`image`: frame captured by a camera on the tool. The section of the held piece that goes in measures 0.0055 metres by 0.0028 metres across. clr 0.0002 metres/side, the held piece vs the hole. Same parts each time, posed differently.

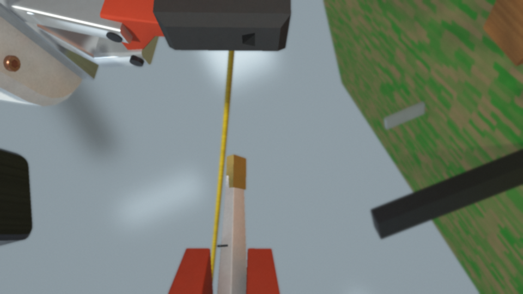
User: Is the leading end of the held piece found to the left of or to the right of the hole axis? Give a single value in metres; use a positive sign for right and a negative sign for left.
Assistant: -0.003
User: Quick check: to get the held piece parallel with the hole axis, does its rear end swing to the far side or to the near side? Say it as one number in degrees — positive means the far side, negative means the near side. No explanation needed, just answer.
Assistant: 0.0
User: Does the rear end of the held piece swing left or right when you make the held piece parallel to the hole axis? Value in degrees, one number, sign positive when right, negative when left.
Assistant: 0.0
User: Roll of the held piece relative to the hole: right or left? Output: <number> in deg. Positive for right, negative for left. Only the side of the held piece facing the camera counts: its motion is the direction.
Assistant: -31.0
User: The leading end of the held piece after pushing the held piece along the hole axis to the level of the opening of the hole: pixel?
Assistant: (237, 54)

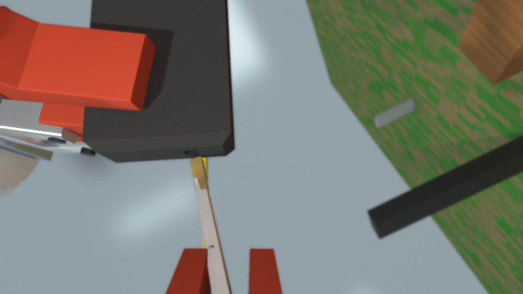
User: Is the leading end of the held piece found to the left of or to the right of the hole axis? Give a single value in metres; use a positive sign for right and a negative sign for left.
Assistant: 0.001
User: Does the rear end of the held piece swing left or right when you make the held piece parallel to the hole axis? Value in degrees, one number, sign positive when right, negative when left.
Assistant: -9.3
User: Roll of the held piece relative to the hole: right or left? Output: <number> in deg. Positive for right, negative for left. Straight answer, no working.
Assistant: 1.5
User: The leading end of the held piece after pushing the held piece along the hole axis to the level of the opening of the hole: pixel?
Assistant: (196, 157)

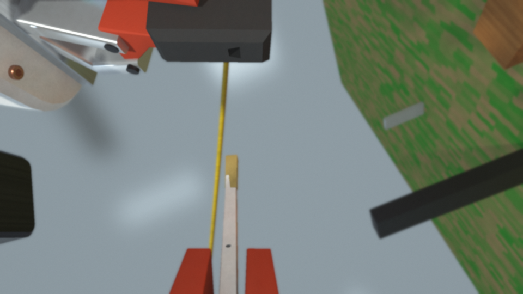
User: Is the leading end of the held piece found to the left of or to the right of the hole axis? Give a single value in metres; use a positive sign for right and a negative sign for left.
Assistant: 0.000
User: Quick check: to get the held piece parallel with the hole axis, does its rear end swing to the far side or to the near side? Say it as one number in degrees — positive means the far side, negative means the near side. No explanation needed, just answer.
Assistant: 0.0
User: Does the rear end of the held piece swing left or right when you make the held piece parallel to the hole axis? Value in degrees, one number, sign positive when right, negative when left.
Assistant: 0.0
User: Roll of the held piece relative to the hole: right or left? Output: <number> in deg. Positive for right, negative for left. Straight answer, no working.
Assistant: 0.0
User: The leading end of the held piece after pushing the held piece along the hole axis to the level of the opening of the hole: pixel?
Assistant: (234, 52)

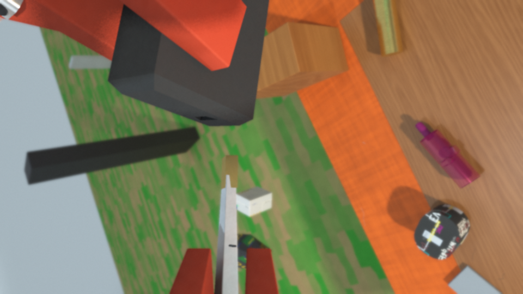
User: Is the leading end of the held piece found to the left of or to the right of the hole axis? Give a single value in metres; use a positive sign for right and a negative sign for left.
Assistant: 0.007
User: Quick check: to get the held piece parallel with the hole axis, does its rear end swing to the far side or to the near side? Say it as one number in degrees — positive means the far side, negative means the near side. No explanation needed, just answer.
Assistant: 6.1
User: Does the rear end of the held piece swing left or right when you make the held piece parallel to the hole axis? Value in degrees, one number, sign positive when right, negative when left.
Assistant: -6.3
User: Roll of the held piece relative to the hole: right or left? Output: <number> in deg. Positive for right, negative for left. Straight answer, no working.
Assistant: -35.5
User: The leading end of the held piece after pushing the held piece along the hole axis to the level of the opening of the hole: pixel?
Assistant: (234, 124)

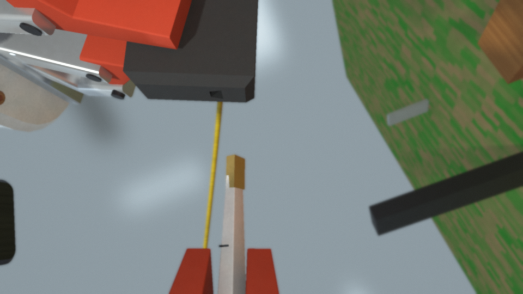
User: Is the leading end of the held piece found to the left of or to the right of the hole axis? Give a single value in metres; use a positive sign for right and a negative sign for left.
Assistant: 0.006
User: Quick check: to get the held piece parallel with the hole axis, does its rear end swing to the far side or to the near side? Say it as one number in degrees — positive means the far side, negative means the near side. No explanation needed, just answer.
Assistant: 1.8
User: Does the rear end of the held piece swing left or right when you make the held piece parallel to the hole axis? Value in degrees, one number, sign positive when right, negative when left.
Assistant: -1.6
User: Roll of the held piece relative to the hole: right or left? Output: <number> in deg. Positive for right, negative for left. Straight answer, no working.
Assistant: -24.8
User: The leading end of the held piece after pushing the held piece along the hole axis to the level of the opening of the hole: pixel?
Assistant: (238, 95)

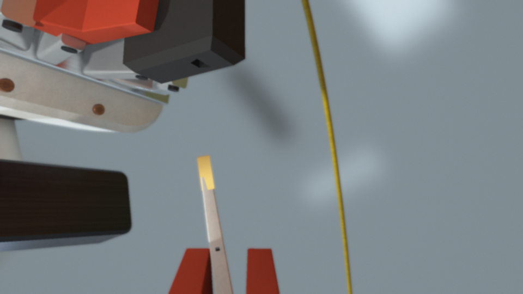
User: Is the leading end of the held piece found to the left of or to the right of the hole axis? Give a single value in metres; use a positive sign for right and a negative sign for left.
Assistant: 0.001
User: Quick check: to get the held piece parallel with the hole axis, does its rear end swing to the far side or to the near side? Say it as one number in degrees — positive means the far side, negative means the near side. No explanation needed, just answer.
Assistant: -1.0
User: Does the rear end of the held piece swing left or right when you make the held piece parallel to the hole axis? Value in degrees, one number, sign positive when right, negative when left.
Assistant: -9.6
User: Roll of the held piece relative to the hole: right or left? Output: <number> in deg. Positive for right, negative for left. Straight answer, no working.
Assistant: 38.8
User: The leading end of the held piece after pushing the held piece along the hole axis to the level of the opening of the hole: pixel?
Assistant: (205, 55)

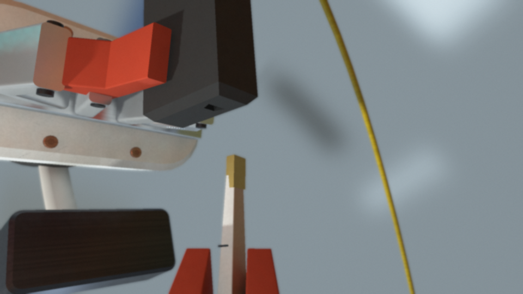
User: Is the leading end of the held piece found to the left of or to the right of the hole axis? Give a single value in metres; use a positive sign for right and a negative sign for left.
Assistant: 0.005
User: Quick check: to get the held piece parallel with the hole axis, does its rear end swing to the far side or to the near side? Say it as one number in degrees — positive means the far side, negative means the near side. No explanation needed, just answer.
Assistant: 0.5
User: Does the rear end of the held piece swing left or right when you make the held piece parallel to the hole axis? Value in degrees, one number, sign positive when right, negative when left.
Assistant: 4.4
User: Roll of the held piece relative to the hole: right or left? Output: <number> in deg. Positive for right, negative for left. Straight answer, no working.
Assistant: 11.5
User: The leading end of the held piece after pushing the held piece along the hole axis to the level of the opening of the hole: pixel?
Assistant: (232, 101)

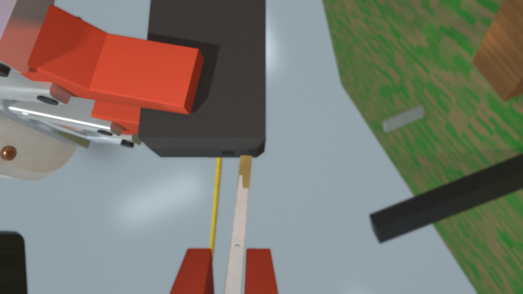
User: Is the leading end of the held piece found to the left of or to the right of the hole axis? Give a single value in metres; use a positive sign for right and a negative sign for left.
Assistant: 0.005
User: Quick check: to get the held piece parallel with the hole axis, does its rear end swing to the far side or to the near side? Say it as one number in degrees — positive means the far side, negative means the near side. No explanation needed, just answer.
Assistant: -0.5
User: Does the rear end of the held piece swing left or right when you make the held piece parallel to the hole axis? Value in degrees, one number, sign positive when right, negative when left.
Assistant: 4.8
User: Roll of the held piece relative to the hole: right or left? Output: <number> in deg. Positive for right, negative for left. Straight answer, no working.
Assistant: 3.2
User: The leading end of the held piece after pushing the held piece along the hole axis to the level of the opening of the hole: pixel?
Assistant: (246, 148)
